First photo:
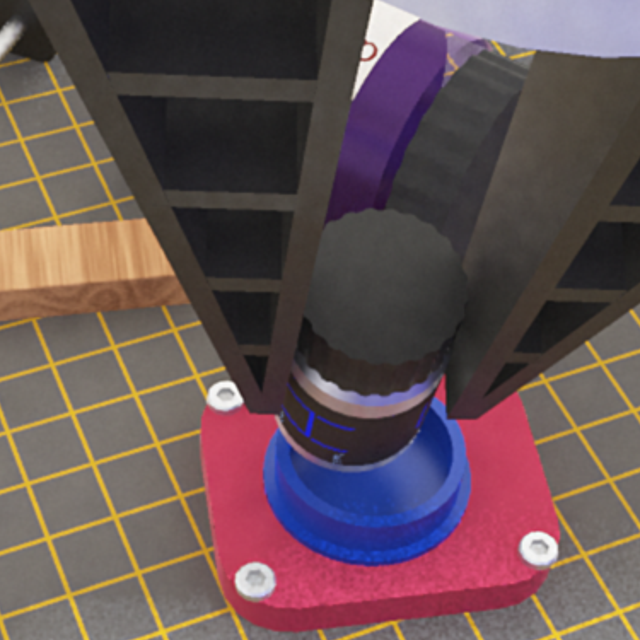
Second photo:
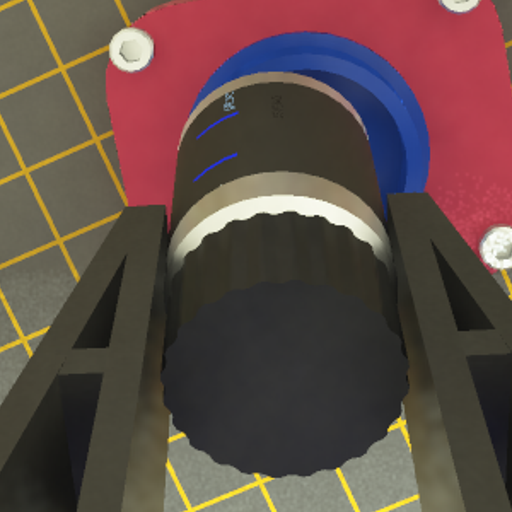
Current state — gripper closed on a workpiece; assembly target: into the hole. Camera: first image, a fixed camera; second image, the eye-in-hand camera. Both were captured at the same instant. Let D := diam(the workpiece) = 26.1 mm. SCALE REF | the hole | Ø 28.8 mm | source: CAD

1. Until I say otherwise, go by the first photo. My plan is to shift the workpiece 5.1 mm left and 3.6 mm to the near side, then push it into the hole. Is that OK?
No. That move goes the wrong way. Swing the workpiece's tail end 4° left and 16° to the far side, pivoting on its leading end. Move the workpiece 5.1 mm right and 3.6 mm to the near side. Then slide it straight in.
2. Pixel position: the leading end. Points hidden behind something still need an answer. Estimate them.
(347, 404)
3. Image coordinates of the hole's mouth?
(371, 447)
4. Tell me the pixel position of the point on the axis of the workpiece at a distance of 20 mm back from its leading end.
(361, 358)
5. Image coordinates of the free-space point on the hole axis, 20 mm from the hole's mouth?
(381, 375)
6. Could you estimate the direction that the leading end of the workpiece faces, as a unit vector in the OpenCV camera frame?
[-0.06, 0.33, 0.94]
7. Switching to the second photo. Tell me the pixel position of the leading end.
(273, 150)
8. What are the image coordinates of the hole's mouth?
(306, 168)
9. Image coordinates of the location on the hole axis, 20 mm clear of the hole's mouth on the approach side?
(309, 208)
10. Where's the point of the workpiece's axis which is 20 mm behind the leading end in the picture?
(277, 233)
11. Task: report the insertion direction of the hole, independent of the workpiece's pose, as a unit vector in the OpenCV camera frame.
[0.03, -0.12, 0.99]
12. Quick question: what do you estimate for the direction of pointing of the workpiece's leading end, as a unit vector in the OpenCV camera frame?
[-0.01, -0.39, 0.92]
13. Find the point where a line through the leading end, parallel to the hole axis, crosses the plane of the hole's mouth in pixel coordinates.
(274, 139)
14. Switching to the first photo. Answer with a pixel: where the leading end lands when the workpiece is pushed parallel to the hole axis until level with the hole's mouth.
(344, 427)
